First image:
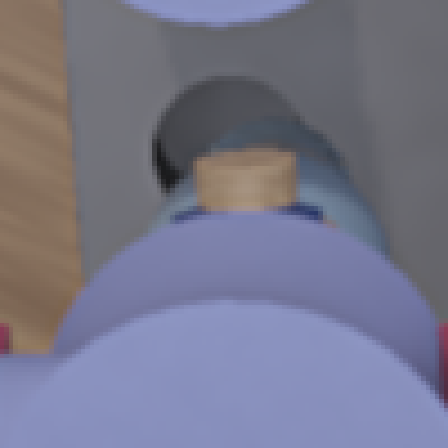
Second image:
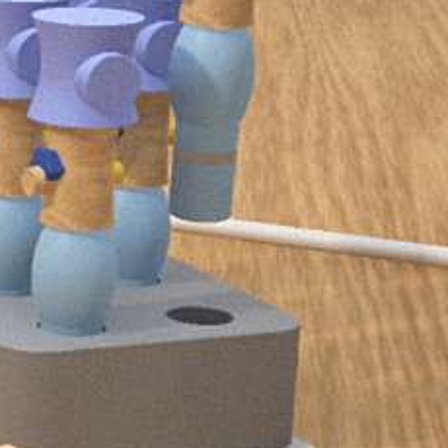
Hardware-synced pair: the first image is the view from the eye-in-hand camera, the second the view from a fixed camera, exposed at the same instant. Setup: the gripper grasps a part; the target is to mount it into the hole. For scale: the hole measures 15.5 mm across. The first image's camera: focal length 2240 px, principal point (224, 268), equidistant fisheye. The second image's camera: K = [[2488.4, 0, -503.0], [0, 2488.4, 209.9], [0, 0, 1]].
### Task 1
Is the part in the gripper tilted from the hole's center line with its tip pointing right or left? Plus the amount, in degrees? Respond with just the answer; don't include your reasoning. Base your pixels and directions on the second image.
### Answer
1.2° left

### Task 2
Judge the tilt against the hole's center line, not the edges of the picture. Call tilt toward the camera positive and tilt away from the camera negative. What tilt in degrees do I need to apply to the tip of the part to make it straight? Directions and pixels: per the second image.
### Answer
+2.8°

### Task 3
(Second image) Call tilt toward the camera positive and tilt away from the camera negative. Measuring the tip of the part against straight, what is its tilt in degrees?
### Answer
-2.8°

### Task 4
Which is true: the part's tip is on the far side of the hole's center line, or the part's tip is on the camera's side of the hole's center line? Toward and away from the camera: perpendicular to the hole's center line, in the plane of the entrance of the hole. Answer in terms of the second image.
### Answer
far side

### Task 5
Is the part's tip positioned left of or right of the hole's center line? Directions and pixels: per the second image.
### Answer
left

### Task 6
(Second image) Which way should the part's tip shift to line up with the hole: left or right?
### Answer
right
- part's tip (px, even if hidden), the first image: (273, 196)
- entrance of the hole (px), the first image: (230, 152)
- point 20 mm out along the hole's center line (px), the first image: (233, 189)
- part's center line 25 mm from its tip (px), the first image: (267, 255)
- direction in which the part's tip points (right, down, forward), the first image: [0.04, -0.21, 0.98]
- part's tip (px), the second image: (199, 214)
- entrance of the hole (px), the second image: (199, 315)
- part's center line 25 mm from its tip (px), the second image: (208, 110)
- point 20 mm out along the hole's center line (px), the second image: (205, 232)
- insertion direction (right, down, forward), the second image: [0.00, 0.97, 0.24]
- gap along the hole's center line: 23.5 mm
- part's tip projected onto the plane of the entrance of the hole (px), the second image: (193, 311)
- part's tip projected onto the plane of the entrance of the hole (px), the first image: (266, 153)
